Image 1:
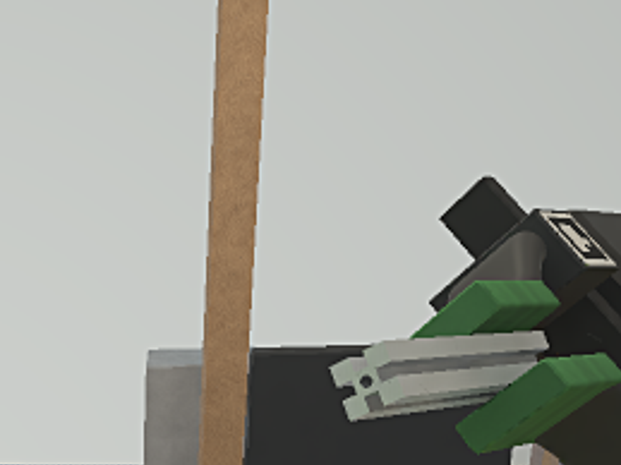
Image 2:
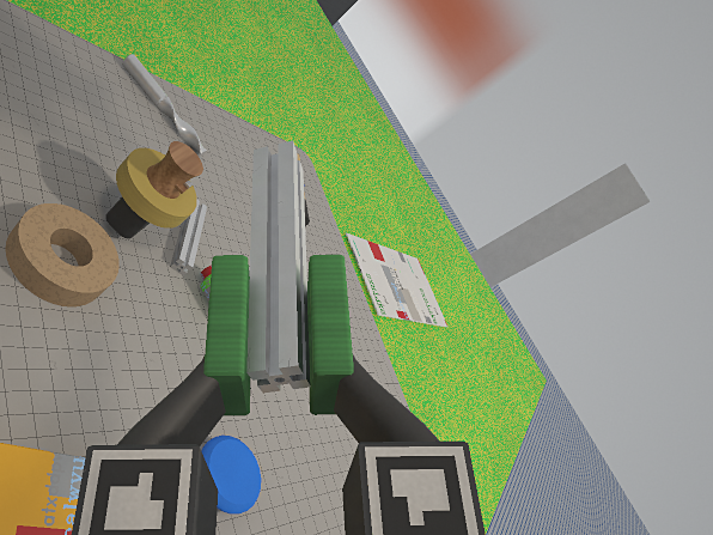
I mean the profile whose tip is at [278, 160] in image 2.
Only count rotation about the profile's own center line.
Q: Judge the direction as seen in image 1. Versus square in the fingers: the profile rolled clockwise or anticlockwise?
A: Clockwise

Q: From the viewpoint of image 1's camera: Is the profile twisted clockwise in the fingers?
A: Yes

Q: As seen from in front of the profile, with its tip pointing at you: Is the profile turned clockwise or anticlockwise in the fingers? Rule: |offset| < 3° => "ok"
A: Clockwise
